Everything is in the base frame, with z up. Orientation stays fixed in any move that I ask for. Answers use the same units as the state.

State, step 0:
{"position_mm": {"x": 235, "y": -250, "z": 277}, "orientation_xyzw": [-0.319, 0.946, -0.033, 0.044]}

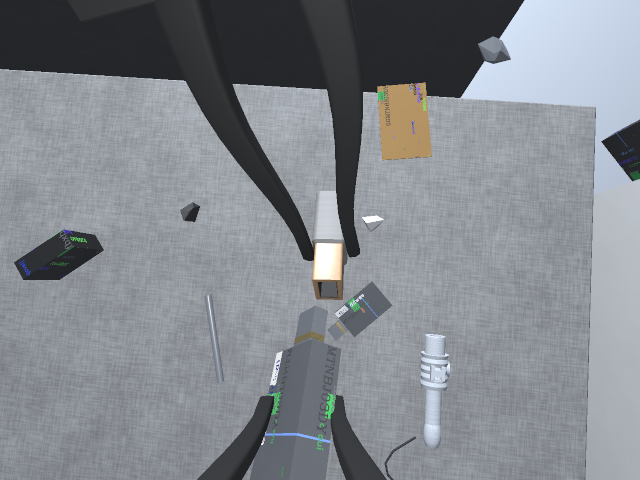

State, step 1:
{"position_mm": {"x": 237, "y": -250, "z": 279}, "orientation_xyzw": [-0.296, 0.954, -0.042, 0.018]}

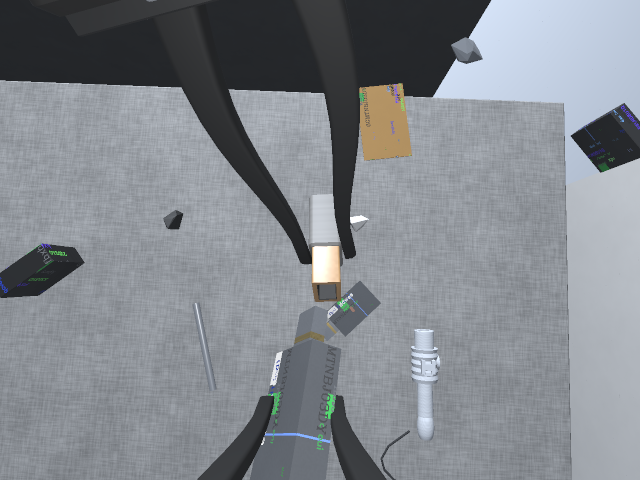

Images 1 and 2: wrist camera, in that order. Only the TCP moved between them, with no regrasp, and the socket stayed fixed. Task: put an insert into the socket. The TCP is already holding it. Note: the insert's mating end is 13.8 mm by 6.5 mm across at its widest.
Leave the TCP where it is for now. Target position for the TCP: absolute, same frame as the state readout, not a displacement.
{"x": 237, "y": -250, "z": 279}

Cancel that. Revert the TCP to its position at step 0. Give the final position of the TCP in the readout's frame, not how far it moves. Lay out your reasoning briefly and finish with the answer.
Now at {"x": 237, "y": -250, "z": 279}
Move by {"x": -2, "y": 0, "z": -2}
x: 237 - 2 = 235
y: -250 + 0 = -250
z: 279 - 2 = 277
Answer: {"x": 235, "y": -250, "z": 277}

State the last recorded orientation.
[-0.296, 0.954, -0.042, 0.018]
